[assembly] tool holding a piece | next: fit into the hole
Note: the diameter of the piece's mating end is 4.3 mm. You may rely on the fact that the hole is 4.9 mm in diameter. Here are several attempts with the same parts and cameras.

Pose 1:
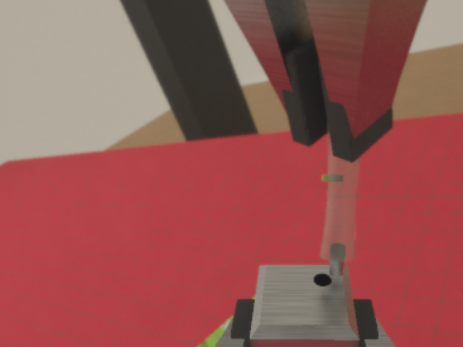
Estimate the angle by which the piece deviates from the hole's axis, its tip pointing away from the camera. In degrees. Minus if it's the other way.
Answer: -6

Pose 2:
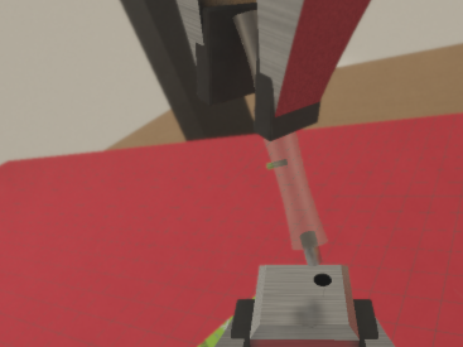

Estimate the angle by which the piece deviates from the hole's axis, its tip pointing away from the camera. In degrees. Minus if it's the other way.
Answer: -13

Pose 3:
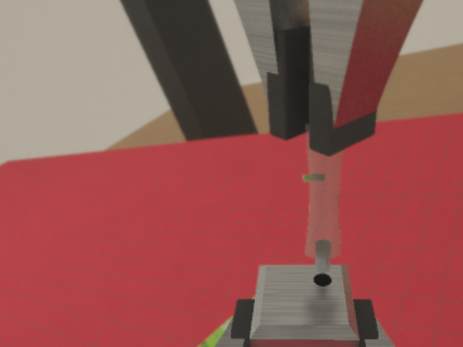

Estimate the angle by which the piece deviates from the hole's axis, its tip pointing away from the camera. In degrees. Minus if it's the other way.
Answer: 0

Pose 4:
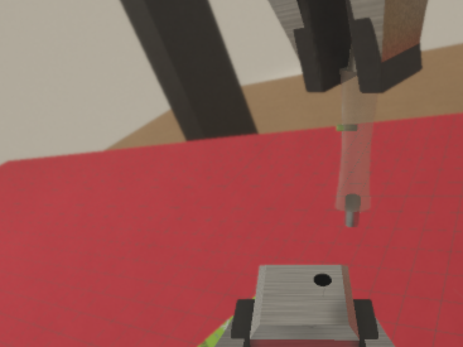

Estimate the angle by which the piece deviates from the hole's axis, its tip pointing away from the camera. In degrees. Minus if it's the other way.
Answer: 0

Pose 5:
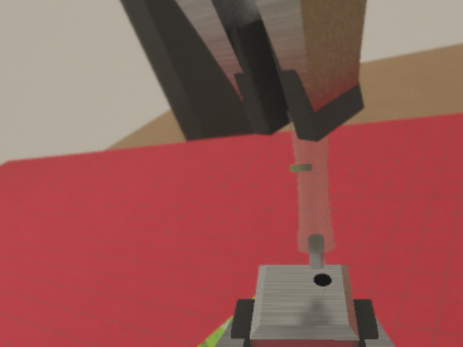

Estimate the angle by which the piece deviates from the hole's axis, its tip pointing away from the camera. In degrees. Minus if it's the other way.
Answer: -3

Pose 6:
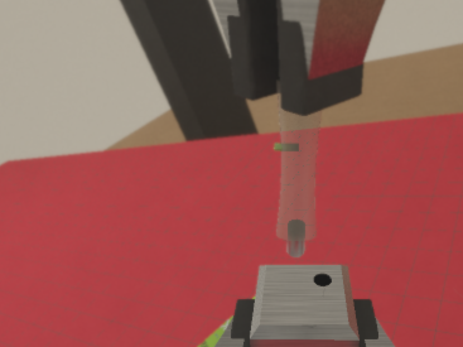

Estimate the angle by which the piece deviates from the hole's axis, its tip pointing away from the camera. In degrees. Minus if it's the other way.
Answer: 3

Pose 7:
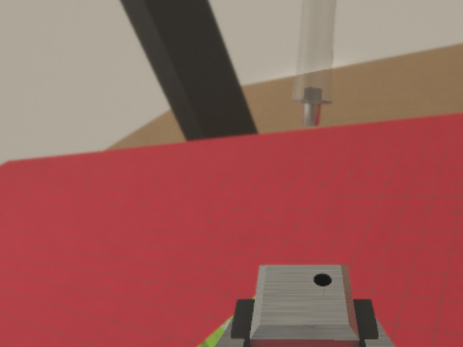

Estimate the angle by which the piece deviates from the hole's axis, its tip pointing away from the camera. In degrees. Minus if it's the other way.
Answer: -5

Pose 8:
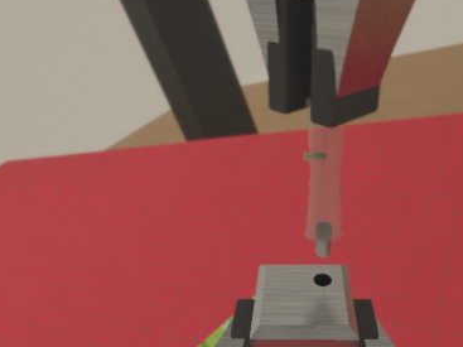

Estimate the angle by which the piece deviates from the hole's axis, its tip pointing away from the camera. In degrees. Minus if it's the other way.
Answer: 0
